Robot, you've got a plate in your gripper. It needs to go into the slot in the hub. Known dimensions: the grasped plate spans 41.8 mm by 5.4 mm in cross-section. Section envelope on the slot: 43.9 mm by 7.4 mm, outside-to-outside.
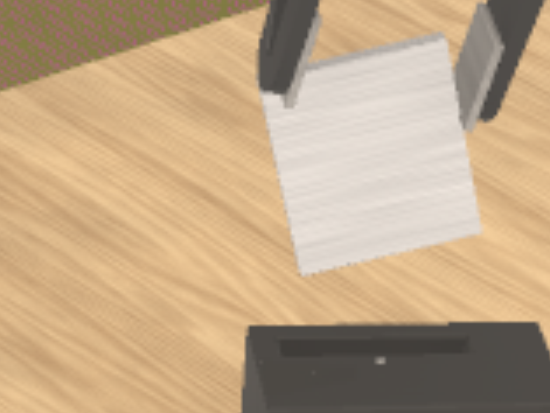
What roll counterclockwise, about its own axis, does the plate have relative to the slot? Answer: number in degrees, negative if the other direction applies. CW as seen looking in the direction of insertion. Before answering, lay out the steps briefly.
Across its bottom, its midline runs from (299, 272) to (480, 229)
Matched to the slot, that would run from (299, 272) to (480, 229)
So it's rolled about 0°
Final answer: 0

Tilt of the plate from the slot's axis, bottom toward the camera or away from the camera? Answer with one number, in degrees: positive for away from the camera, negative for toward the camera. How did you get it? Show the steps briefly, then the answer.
If it were straight, the plate would be seen about 60° from end-on
It's seen about 67° from end-on
Its upper end leans 67 - 60 = 7° away from the camera, so its bottom points toward the camera
Final answer: -7

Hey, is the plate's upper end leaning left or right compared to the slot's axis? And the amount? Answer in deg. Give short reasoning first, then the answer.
Bottom at (390, 251)
30 mm back along its center line: (365, 126)
If it were straight, that would be at (402, 131)
The difference has a component of 37.4 px left
At about 4.57 px/mm, that's 37.4 / 4.57 = 8.2 mm
Its upper end leans asin(8.2 / 30) = 16° that way, so its bottom points right
Final answer: left, 16 deg

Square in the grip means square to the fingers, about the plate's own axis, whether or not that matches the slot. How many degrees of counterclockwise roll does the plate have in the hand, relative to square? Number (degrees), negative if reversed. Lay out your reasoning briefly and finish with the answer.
Across its bottom, its midline runs from (299, 272) to (480, 229)
Square in the fingers, that would run from (301, 276) to (477, 225)
So it's rolled about 7° clockwise
Final answer: -7

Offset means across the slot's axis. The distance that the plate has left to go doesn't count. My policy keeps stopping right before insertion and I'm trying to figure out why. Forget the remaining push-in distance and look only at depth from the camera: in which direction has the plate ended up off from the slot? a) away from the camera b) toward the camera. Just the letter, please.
a

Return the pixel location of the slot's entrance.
(375, 345)

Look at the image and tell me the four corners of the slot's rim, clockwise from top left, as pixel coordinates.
(277, 338), (466, 335), (472, 352), (282, 355)

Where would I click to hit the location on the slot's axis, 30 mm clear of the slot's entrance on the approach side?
(386, 230)

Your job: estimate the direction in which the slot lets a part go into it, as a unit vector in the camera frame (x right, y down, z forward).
[-0.08, 0.82, 0.57]

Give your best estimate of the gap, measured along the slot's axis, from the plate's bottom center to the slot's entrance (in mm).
22.2 mm

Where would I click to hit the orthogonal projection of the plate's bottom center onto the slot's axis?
(383, 260)
